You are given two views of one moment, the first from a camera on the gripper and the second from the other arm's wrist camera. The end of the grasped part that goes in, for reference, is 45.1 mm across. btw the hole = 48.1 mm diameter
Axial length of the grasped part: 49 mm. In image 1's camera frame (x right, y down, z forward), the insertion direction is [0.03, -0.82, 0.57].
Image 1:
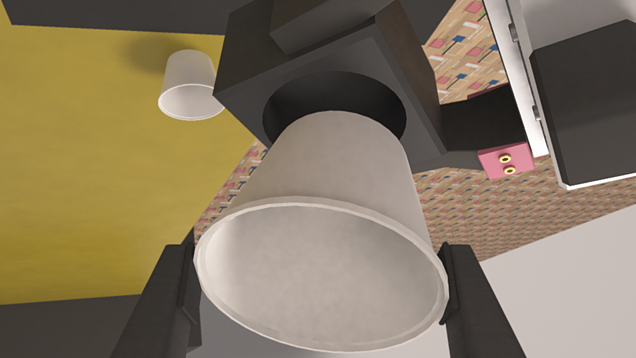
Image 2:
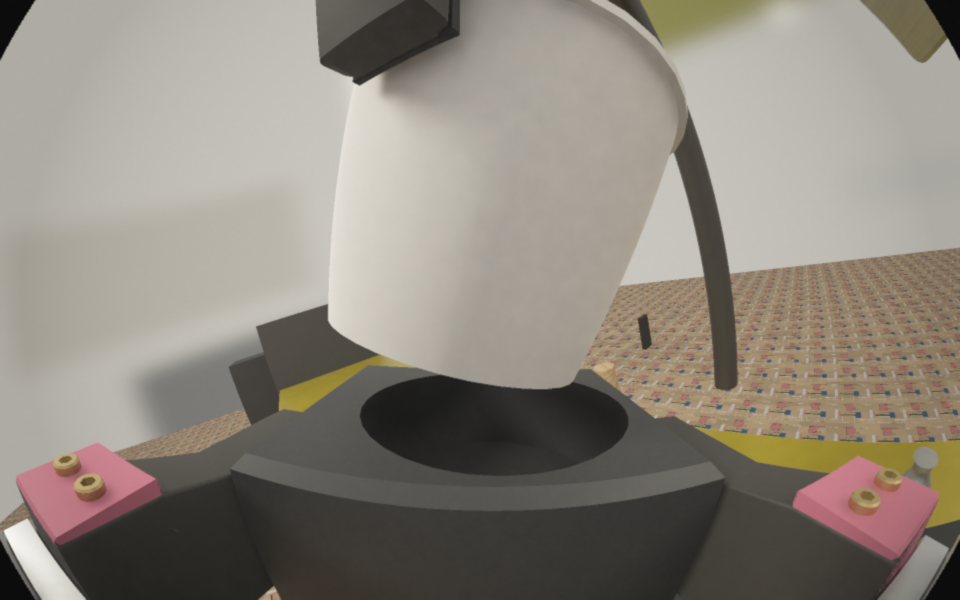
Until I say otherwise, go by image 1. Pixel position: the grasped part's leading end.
[339, 166]
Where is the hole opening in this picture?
[334, 125]
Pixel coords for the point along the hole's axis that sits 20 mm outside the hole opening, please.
[333, 173]
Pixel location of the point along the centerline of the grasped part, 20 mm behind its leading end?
[331, 209]
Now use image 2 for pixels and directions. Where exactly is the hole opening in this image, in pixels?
[494, 405]
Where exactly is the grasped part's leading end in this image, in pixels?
[452, 342]
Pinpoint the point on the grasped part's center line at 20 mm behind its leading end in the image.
[479, 236]
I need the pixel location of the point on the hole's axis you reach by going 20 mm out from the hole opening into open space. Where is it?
[497, 295]
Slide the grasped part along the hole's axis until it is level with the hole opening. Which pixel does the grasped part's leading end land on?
[452, 400]
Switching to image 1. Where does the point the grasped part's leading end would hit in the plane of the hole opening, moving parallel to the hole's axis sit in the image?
[339, 140]
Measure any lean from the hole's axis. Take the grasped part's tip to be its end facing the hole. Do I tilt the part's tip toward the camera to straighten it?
Yes.
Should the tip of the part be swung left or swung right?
It should be swung left.
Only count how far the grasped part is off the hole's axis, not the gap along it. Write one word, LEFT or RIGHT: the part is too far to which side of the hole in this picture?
RIGHT
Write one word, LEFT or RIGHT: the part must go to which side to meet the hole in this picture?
LEFT
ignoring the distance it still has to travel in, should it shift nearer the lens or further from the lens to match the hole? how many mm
nearer the lens, 8 mm
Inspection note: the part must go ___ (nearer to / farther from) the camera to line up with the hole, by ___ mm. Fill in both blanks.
Nearer to, 8 mm
